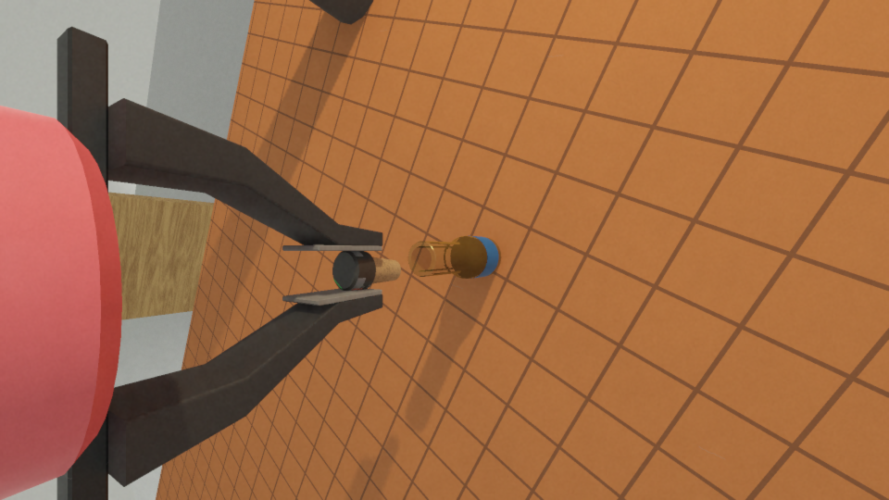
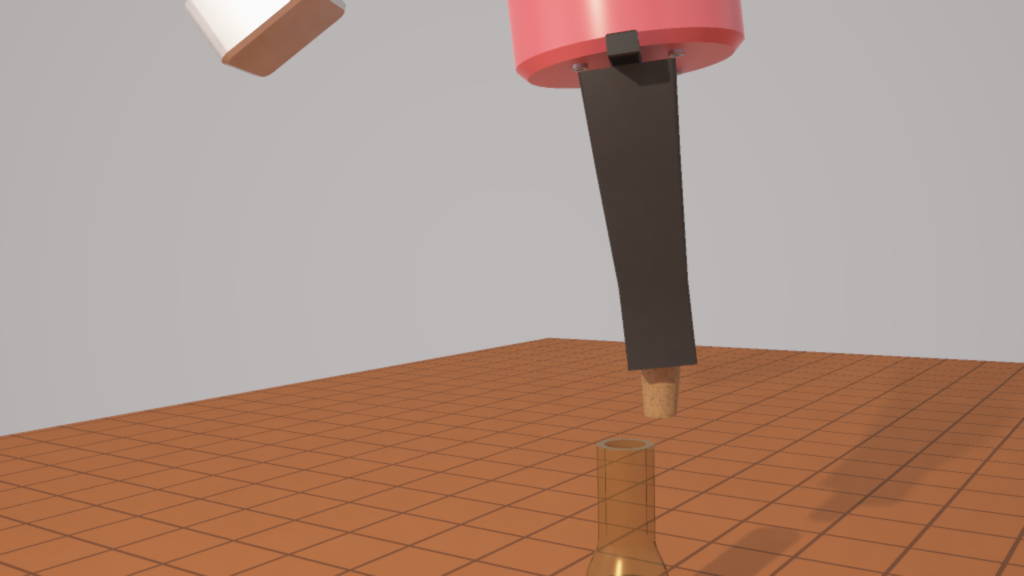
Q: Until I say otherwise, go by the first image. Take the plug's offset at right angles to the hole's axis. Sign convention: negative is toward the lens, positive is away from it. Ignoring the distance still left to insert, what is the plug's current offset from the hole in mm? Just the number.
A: 11.1
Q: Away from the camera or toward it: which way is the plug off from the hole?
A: away
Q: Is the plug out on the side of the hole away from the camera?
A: Yes
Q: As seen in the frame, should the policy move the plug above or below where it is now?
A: Above
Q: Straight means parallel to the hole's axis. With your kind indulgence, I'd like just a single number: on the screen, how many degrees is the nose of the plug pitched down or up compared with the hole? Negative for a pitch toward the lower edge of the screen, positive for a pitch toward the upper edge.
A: -3°
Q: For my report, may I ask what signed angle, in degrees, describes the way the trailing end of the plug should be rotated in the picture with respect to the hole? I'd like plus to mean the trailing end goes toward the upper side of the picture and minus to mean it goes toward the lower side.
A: -3°
